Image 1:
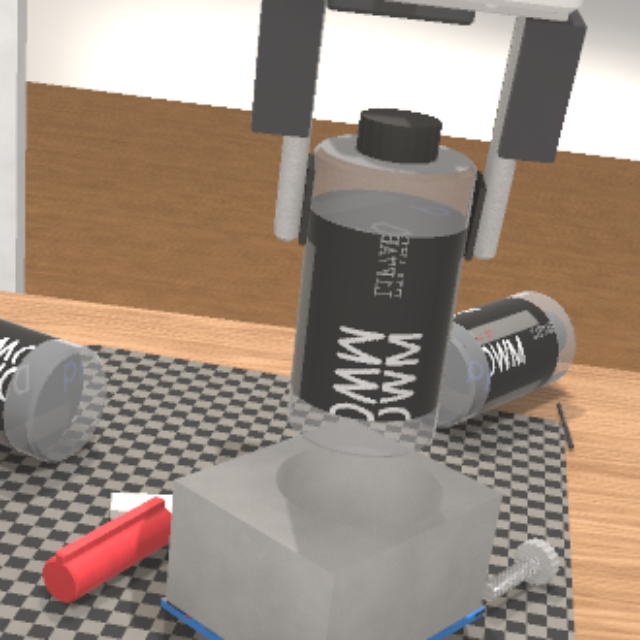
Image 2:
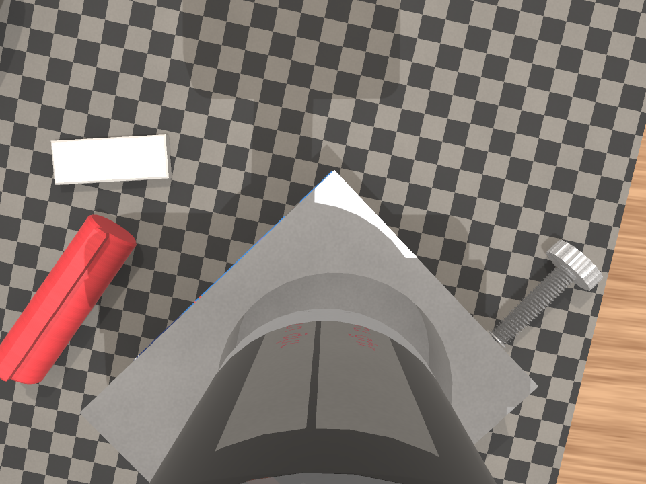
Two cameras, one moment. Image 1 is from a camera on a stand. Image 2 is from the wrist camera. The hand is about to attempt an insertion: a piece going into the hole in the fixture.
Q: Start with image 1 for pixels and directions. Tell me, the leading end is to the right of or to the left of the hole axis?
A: left
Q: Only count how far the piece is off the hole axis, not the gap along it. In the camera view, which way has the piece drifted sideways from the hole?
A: To the left
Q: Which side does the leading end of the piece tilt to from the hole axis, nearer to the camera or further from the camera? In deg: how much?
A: 0 degrees
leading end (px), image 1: [360, 426]
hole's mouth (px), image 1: [360, 484]
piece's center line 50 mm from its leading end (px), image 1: [377, 299]
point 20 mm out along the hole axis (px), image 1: [366, 437]
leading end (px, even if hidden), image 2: [324, 423]
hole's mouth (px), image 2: [334, 389]
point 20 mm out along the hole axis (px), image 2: [335, 416]
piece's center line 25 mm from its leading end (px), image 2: [324, 474]
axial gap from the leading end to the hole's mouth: 25 mm
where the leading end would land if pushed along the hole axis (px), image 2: [324, 389]
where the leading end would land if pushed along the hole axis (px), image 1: [353, 484]
